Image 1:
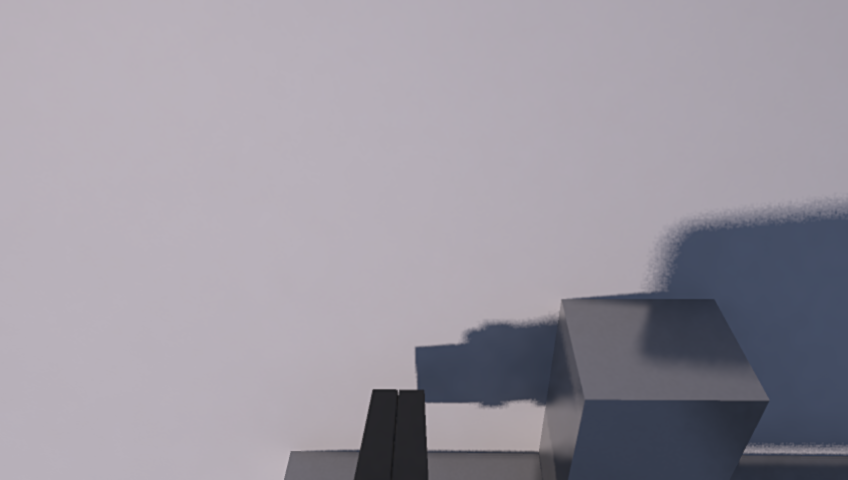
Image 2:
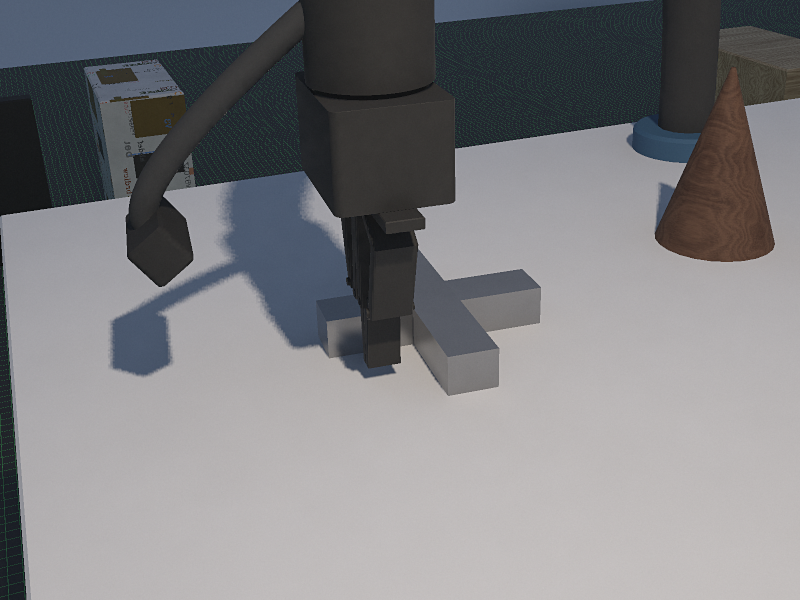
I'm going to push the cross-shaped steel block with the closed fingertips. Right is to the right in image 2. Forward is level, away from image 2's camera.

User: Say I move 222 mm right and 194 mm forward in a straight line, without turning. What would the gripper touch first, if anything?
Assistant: The cross-shaped steel block
